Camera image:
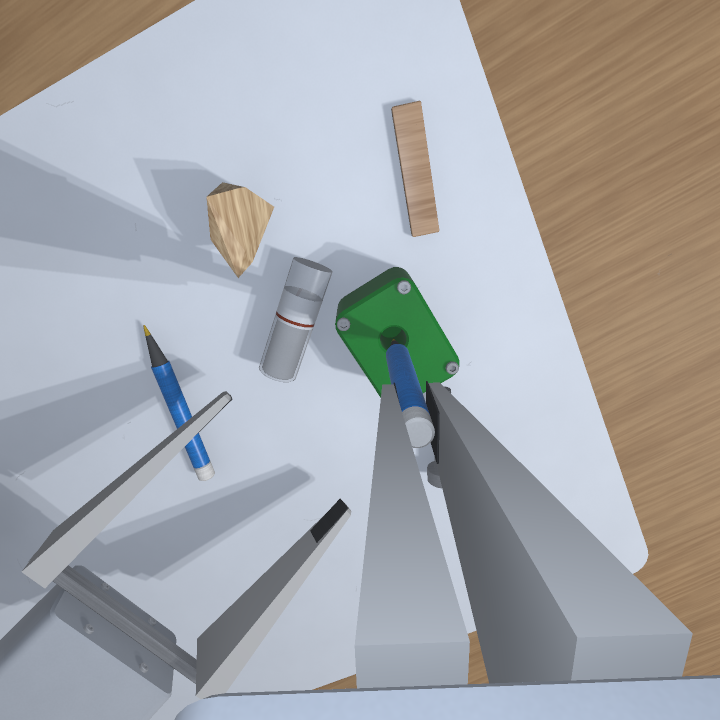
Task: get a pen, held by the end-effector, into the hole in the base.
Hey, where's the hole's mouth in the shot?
(393, 339)
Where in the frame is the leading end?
(393, 339)
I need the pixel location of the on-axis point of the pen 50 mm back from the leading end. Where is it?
(402, 374)
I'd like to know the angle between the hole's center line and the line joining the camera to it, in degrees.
17°
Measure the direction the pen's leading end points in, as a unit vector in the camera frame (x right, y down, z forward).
[-0.01, -0.33, 0.94]
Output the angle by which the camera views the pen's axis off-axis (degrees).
17°
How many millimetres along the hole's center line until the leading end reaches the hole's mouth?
0 mm
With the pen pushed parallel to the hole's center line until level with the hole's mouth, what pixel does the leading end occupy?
(393, 339)
